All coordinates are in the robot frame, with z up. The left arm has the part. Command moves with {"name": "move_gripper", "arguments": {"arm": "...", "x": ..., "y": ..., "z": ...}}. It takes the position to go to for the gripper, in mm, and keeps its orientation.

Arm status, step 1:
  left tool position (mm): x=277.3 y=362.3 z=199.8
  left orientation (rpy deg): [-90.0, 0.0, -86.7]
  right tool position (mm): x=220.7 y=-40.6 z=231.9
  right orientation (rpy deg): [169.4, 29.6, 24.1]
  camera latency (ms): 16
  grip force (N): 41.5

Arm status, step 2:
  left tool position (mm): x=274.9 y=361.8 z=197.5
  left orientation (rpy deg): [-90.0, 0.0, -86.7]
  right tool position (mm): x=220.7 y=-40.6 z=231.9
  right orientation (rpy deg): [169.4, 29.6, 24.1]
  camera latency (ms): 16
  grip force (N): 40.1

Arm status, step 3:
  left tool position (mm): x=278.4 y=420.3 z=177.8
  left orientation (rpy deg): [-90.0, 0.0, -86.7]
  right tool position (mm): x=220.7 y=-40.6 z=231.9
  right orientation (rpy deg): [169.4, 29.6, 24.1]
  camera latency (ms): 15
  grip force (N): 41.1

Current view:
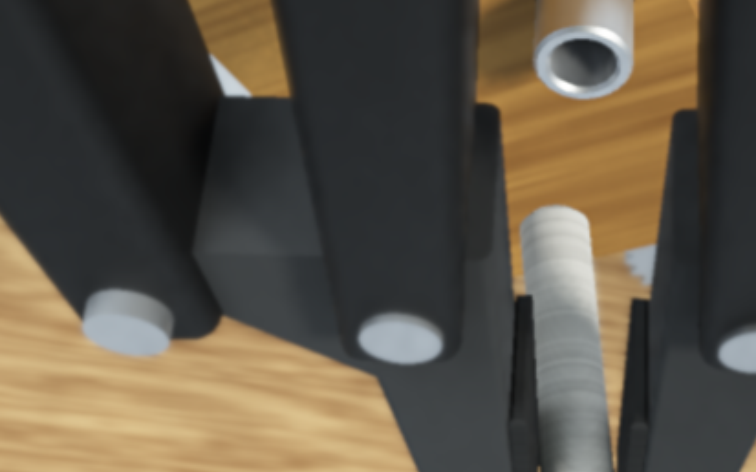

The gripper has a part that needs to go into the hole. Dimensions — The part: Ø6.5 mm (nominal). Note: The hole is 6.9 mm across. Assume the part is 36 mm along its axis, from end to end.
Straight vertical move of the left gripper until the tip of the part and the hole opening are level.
{"name": "move_gripper", "arguments": {"arm": "left", "x": 278.4, "y": 420.3, "z": 158.3}}
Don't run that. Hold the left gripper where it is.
{"name": "move_gripper", "arguments": {"arm": "left", "x": 278.4, "y": 420.3, "z": 177.8}}
